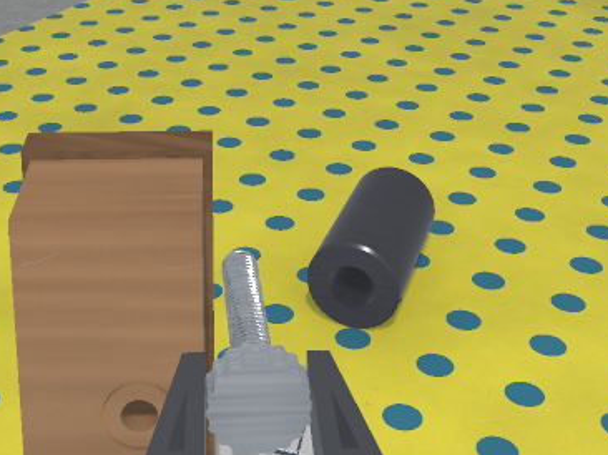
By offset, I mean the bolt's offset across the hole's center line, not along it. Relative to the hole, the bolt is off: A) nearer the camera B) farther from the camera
A
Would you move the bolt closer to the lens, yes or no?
No
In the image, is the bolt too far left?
No
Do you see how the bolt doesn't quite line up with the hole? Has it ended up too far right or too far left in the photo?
It's ended up too far right.
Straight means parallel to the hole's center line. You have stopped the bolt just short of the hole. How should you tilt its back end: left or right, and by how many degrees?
Left, 3°
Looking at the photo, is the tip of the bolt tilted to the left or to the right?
To the left.
